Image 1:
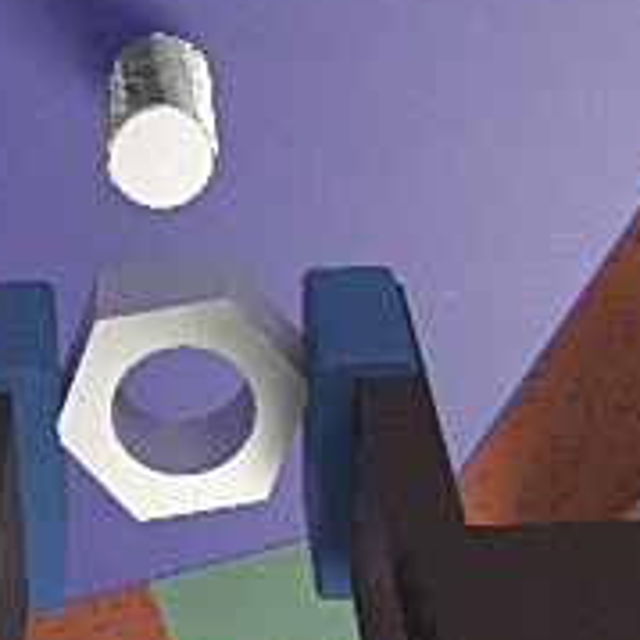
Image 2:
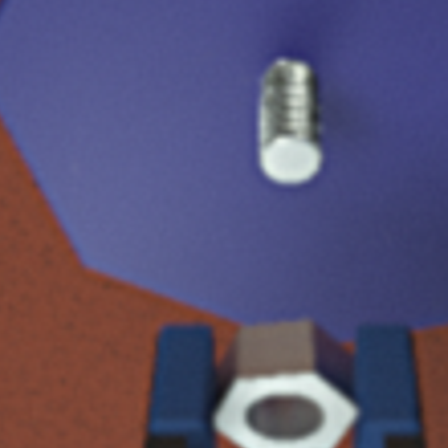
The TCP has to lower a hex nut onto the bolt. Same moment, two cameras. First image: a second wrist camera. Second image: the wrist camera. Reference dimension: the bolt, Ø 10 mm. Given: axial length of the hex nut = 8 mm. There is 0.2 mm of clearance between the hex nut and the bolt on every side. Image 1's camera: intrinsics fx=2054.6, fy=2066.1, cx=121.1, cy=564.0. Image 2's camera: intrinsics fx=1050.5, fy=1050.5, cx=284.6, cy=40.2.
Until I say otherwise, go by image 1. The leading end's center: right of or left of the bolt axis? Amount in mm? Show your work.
Leading end at (180, 358), bolt at (161, 159)
Gap along the axis ≈ 39.0 mm
Pushed straight on, it lands at (171, 164)
Its miss has a component of 10.2 px right
Scale that way ≈ 11.15 px/mm
Offset = 10.2 / 11.15 = 0.9 mm
So: Right, 0.9 mm
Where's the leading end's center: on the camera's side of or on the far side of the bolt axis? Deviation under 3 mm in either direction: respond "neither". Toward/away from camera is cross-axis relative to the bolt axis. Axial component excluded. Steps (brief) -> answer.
Image 1: leading end at (180, 358), bolt at (161, 159)
Image 2: leading end at (284, 360), bolt at (290, 161)
Let g be the gap along the axis, d the offset away from image 1's camera, and s the offset to the right in image 1
s ≈ 0.9 mm
In image 1 it looks 14.4 mm out along the axis: 0.36 g + 0.93 d - 0.01 s = 14.4
In image 2 it looks 25.9 mm out along the axis: 0.67 g - 0.74 d = 25.9
Solving: g = 39.1 mm, d = 0.4 mm
So: neither
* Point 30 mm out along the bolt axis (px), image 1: (166, 300)
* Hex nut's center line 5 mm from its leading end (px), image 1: (182, 389)
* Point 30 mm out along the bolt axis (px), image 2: (291, 308)
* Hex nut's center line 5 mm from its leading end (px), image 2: (284, 393)
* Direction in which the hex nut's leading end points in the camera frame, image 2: [0.00, -0.59, 0.81]
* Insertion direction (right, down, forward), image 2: [0.00, -0.59, 0.81]
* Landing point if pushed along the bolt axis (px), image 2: (284, 158)
